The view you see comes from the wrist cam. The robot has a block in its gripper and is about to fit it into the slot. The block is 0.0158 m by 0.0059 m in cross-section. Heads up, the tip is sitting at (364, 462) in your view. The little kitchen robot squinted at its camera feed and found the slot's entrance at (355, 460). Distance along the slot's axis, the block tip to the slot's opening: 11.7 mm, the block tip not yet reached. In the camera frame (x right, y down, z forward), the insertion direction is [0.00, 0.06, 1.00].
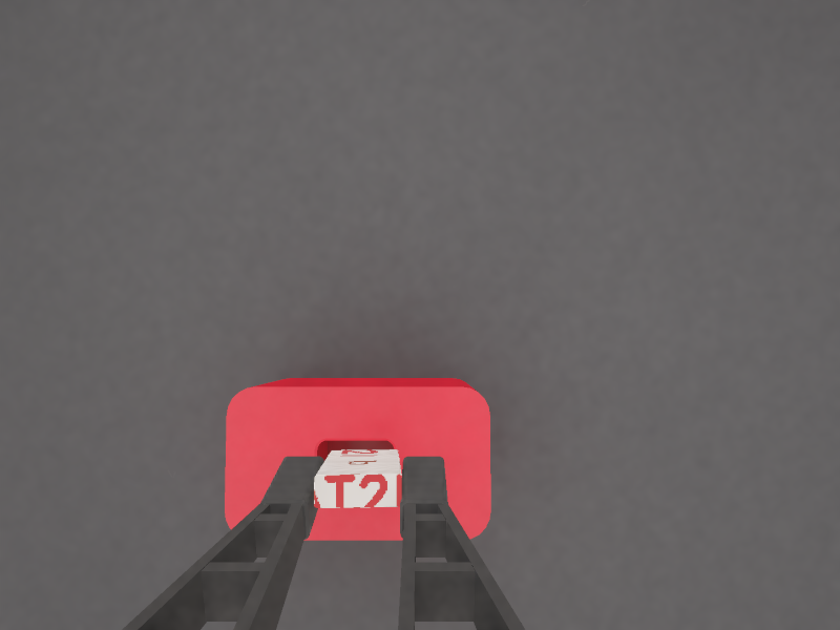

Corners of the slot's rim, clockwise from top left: (317, 440), (394, 440), (394, 479), (316, 479)
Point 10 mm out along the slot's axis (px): (350, 469)
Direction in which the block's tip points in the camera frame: [-0.06, 0.09, 0.99]
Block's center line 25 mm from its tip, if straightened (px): (350, 492)
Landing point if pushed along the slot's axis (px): (369, 452)
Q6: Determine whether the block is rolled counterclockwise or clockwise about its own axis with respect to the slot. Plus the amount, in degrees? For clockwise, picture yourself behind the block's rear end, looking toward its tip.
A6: 0.0°
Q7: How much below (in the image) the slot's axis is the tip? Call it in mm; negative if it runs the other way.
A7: -1.8
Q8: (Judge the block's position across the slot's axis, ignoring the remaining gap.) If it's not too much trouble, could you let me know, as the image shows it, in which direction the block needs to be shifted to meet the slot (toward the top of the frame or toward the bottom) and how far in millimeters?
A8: Toward the bottom of the frame, 1.8 mm
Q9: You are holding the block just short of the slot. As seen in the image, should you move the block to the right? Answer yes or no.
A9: No
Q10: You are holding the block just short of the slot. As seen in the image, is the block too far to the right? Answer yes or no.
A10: Yes
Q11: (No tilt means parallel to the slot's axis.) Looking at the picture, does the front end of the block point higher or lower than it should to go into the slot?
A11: lower
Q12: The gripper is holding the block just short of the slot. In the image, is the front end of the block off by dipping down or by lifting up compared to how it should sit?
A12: down
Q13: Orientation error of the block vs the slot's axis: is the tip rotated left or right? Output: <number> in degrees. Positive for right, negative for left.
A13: -3.5
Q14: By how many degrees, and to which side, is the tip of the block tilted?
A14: 3.5° to the left
